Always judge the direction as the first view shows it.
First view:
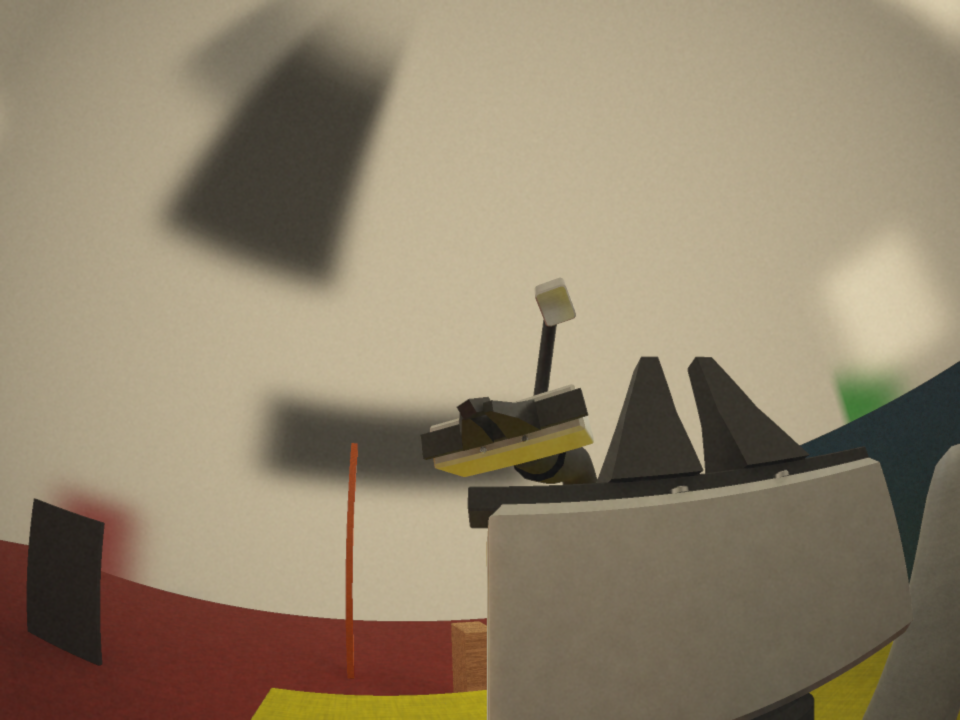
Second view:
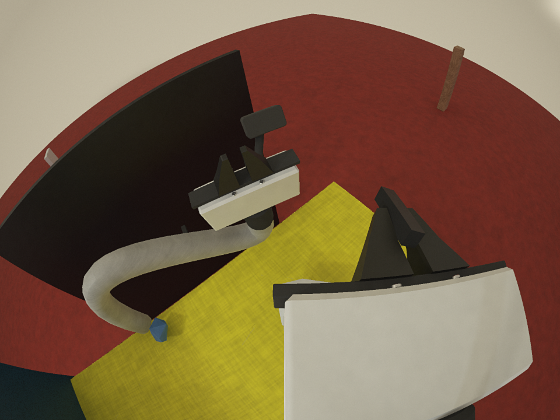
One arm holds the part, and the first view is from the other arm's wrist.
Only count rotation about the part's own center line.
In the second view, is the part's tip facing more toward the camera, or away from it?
away
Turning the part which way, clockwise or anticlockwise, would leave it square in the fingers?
clockwise
